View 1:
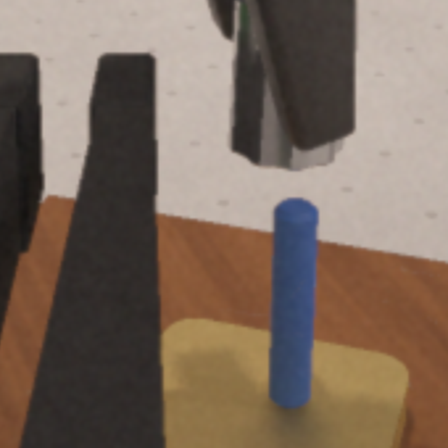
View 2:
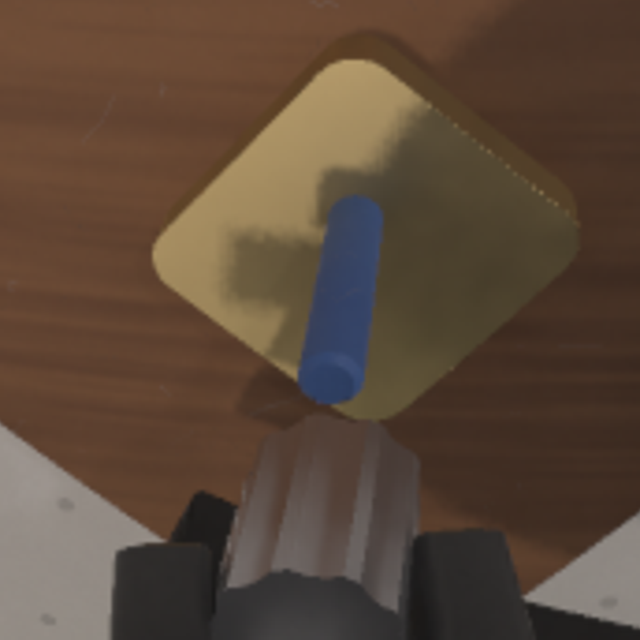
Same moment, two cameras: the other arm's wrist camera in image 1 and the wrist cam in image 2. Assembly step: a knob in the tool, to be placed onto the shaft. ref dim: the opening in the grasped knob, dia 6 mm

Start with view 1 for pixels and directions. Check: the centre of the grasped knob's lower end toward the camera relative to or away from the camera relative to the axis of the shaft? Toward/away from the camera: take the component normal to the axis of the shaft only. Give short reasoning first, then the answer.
View 1: leading end at (284, 145), shaft at (296, 205)
View 2: leading end at (335, 480), shaft at (329, 383)
Let g be the gap along the axis, d the offset away from view 1's camera, and s the offset to the right in view 1
s ≈ -1.7 mm
In view 1 it looks 7.0 mm out along the axis: 0.86 g + 0.5 d = 7.0
In view 2 it looks 1.7 mm across the axis (right is positive): -0.93 d + 0.36 s = 1.7
Solving: g = 9.6 mm, d = -2.5 mm
=> Toward
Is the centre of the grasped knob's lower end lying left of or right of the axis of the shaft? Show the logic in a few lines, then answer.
Leading end at (284, 145), shaft at (296, 205)
Gap along the axis ≈ 9.6 mm
Pushed straight on, it lands at (282, 215)
Its miss has a component of 13.7 px left
Scale that way ≈ 8.11 px/mm
Offset = 13.7 / 8.11 = 1.7 mm
=> Left
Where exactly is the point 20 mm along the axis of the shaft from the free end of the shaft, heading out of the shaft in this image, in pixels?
(301, 58)
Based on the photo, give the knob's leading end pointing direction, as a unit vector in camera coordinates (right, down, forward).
[-0.04, 0.95, 0.32]
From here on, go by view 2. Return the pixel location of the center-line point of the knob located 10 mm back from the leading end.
(320, 559)
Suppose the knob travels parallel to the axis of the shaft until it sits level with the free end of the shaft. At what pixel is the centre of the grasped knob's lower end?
(345, 408)
